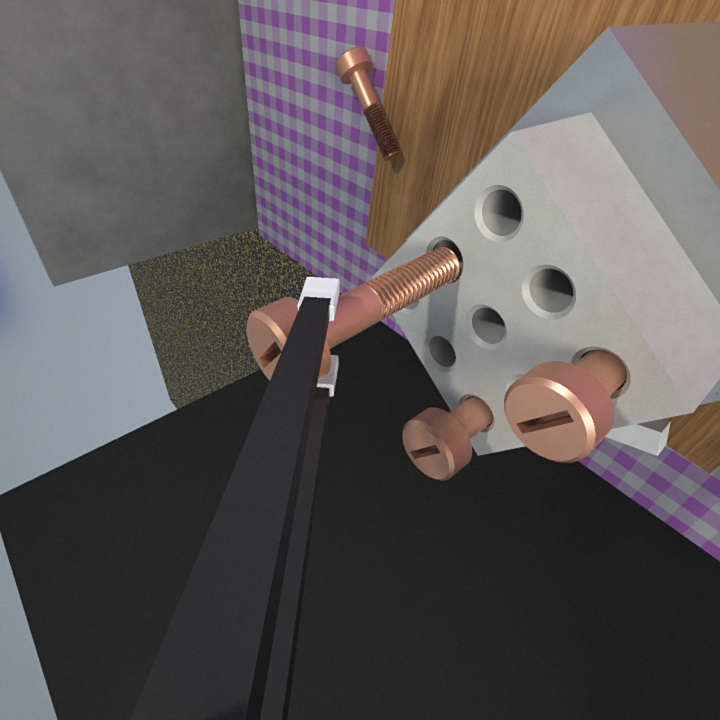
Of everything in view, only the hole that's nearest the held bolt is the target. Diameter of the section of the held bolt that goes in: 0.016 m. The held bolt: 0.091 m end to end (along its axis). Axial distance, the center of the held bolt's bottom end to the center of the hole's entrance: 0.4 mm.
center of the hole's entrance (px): [443, 260]

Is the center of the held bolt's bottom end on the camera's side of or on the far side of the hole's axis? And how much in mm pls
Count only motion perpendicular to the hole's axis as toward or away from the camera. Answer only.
0.6 mm to the camera's side

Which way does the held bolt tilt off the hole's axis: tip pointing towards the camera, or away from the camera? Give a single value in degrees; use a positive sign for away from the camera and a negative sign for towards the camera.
0
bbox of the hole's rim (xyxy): [429, 241, 459, 279]
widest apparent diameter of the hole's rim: 39 px
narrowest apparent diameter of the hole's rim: 29 px
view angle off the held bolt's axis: 44 degrees

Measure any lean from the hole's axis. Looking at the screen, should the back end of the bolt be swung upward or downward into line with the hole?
upward

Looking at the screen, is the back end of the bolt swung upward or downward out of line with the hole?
downward

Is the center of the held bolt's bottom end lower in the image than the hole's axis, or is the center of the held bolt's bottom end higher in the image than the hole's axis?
lower
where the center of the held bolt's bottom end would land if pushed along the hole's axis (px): [446, 263]
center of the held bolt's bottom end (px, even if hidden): [445, 264]
